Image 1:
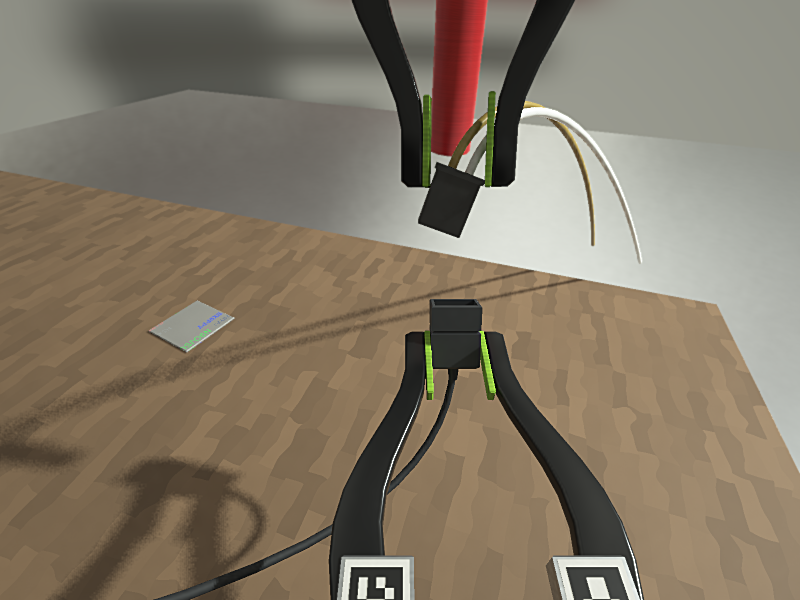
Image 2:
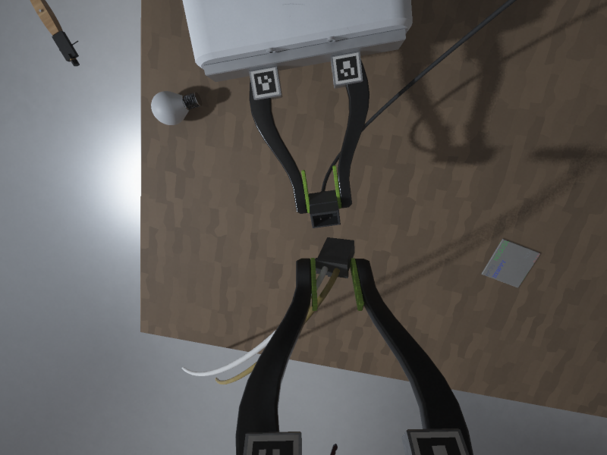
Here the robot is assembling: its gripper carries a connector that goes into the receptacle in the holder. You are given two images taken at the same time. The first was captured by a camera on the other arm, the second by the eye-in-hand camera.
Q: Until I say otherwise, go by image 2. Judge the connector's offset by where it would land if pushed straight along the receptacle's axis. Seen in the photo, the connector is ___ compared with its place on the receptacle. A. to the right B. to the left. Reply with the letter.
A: A

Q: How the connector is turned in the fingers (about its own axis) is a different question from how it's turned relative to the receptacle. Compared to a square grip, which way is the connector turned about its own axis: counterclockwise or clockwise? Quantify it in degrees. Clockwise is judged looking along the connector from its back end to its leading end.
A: counterclockwise, 8 degrees

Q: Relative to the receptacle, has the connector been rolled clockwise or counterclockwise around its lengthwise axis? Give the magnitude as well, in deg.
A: clockwise, 2 degrees

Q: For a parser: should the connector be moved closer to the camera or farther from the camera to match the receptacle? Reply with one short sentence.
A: It should be moved farther from the camera.

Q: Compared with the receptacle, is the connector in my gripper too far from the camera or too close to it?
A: It's too close to the camera.

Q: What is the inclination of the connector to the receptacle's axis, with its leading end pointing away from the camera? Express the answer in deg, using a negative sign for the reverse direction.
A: 7

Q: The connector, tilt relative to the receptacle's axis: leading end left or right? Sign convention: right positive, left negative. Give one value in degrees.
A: 20

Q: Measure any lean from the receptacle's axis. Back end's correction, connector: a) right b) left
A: a
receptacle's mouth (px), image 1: (455, 302)
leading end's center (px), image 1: (438, 228)
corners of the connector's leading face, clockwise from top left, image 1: (417, 219), (457, 233), (459, 238), (417, 223)
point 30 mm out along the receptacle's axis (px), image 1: (457, 220)
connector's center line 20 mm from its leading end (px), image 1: (460, 171)
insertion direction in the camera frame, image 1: [0.00, 0.97, 0.23]
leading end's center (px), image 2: (341, 244)
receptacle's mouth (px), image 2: (325, 219)
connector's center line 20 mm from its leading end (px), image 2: (331, 268)
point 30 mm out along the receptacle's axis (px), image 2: (329, 254)
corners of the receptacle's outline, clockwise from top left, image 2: (312, 216), (337, 212), (338, 223), (314, 226)
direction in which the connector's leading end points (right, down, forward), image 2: [0.33, -0.55, 0.77]
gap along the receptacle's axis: 27.2 mm
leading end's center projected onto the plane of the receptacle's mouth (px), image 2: (336, 214)
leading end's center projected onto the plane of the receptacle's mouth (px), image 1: (436, 304)

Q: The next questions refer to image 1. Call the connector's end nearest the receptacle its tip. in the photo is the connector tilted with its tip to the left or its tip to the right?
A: left

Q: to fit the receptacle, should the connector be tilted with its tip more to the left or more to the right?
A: right
